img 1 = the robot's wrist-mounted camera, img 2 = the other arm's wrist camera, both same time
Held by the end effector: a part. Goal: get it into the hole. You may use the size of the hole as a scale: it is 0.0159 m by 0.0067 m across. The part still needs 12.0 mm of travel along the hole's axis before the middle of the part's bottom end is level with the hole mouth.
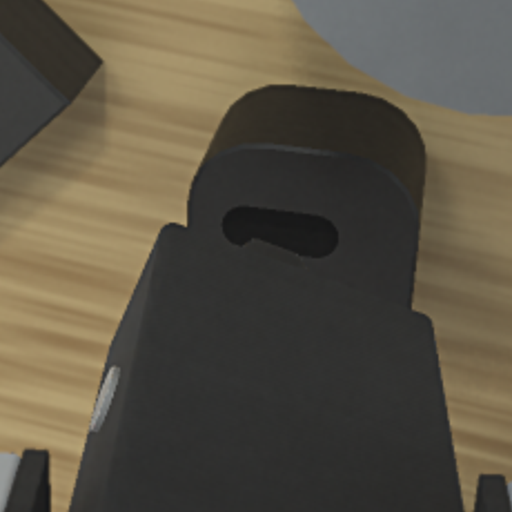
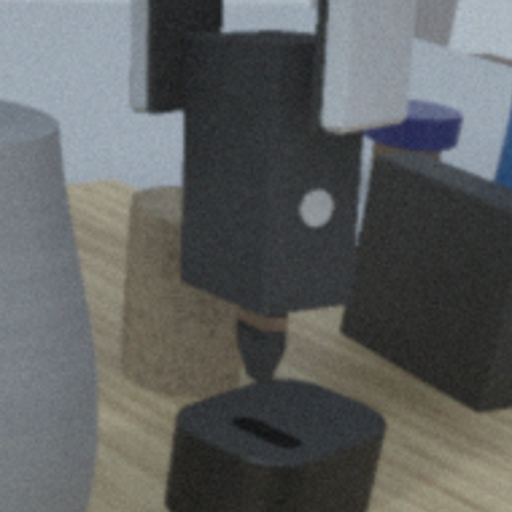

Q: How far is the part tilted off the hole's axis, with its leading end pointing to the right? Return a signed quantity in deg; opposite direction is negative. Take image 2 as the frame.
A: +6.9
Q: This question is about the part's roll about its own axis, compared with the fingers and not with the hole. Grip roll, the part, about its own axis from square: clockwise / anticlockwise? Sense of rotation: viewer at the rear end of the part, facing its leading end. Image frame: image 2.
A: clockwise
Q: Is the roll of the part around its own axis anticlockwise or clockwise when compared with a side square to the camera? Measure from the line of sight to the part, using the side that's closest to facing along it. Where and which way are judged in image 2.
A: anticlockwise
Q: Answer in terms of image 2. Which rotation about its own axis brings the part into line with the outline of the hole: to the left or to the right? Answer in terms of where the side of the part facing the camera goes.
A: right
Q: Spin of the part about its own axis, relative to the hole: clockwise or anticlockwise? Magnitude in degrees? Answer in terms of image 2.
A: clockwise, 19.9°
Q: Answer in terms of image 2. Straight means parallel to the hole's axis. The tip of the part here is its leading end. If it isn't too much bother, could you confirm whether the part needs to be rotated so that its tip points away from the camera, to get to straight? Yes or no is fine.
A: Yes
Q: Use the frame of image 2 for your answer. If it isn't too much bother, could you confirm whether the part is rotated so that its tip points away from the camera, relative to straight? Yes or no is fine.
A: No
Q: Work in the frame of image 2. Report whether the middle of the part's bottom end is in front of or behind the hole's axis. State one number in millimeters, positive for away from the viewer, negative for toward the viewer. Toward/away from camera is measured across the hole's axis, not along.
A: -3.0
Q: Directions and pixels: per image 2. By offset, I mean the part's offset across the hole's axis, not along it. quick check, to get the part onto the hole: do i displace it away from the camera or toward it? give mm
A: away from the camera, 3.0 mm
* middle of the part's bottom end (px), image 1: [273, 253]
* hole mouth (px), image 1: [279, 232]
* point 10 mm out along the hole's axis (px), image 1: [267, 273]
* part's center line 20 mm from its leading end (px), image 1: [268, 355]
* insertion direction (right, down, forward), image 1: [0.17, -0.37, 0.91]
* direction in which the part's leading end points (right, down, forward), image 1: [0.03, -0.38, 0.92]
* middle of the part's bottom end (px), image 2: [258, 379]
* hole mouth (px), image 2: [266, 432]
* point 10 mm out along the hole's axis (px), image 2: [274, 385]
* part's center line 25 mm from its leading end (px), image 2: [264, 248]
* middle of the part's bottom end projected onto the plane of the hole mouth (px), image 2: [248, 435]
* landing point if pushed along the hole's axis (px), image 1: [288, 204]
